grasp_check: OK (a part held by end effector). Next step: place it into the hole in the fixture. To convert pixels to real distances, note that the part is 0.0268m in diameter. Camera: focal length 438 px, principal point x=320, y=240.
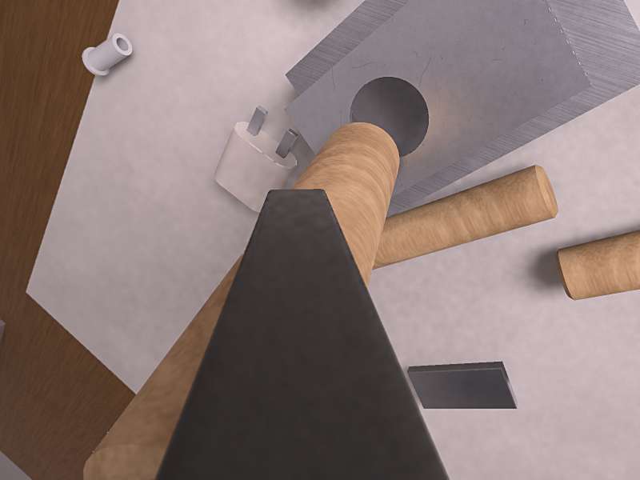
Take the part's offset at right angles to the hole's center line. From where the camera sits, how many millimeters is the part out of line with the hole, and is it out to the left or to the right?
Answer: 8 mm, to the left
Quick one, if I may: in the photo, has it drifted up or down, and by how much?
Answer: Down, 14 mm
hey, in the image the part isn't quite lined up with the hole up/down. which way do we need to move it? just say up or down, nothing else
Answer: up
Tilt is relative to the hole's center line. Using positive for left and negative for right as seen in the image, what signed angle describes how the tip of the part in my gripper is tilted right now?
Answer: 10°
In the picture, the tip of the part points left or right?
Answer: left
